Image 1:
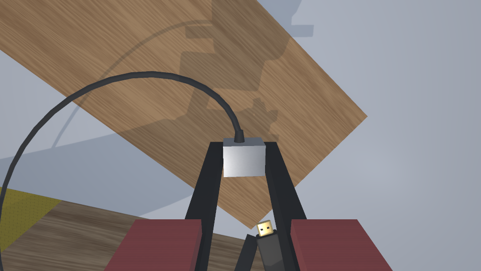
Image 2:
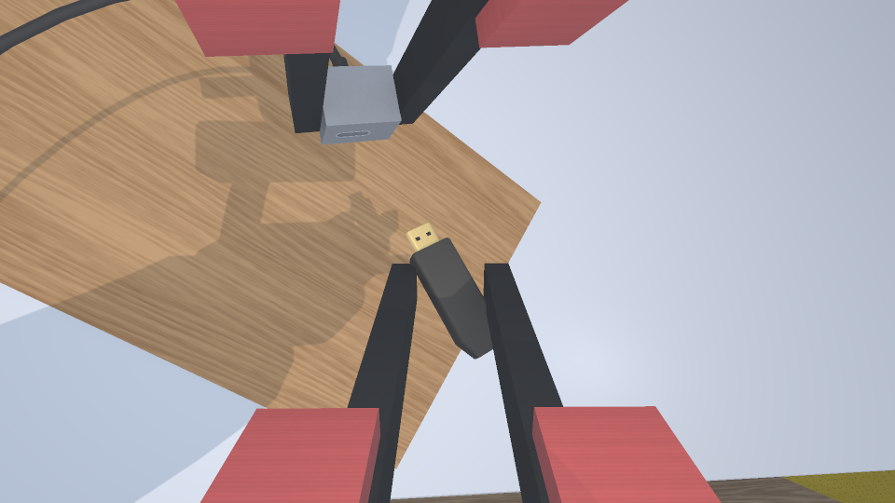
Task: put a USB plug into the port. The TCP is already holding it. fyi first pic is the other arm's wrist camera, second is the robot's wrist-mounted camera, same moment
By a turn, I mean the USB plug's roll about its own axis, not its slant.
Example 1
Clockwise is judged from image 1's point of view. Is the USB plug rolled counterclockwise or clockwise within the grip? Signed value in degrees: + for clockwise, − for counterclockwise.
-16
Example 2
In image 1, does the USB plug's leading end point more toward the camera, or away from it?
toward
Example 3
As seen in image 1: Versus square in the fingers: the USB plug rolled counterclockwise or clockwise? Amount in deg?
counterclockwise, 16°
